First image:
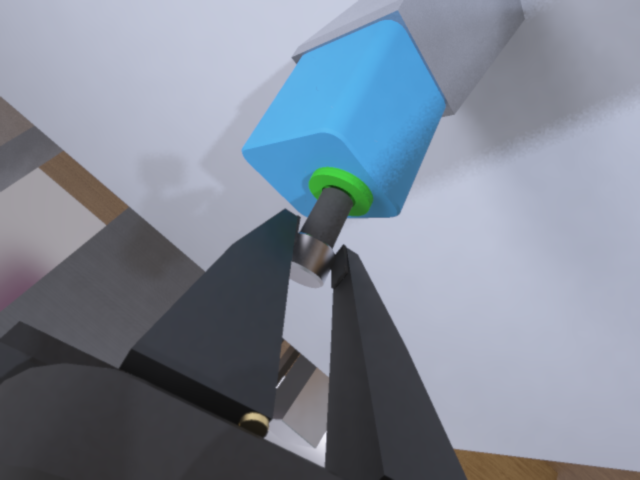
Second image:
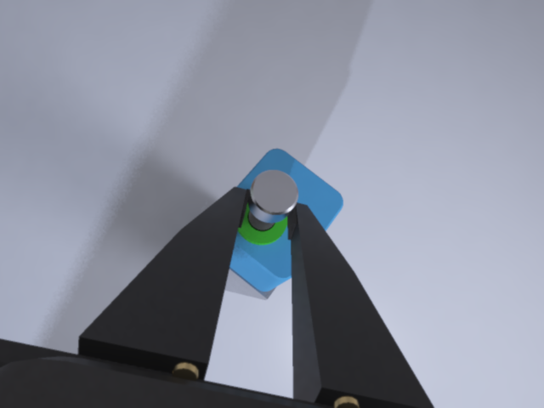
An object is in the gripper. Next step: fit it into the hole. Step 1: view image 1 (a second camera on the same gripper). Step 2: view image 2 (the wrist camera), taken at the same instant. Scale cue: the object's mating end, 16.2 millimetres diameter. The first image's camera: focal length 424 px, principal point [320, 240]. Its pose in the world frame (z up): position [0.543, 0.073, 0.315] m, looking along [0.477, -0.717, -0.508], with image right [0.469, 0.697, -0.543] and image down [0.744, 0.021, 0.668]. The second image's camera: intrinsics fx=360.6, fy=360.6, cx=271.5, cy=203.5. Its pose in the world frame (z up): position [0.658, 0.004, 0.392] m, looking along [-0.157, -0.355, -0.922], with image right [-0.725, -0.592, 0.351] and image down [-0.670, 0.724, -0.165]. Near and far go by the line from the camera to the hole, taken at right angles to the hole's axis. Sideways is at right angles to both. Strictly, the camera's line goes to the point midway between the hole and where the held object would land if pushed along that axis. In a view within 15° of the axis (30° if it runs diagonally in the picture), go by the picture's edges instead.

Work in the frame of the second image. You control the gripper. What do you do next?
It's lined up and straight, so slide it straight in.
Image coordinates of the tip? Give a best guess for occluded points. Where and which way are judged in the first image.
[337, 198]
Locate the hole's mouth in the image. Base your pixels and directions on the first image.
[338, 196]
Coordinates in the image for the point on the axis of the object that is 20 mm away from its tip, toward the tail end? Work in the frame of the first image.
[319, 234]
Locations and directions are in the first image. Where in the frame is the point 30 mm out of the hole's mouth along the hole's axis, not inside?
[310, 251]
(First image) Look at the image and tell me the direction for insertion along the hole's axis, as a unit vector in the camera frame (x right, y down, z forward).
[0.42, -0.83, 0.38]
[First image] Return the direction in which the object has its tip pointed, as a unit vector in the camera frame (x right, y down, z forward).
[0.42, -0.83, 0.38]
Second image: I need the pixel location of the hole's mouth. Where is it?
[261, 217]
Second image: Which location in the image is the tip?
[262, 216]
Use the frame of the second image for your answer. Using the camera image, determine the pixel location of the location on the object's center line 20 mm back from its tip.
[267, 205]
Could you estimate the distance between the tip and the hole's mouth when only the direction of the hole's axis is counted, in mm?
1.1
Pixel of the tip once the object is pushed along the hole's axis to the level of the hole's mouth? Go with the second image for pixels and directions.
[261, 217]
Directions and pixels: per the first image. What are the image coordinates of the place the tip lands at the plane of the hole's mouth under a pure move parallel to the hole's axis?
[338, 196]
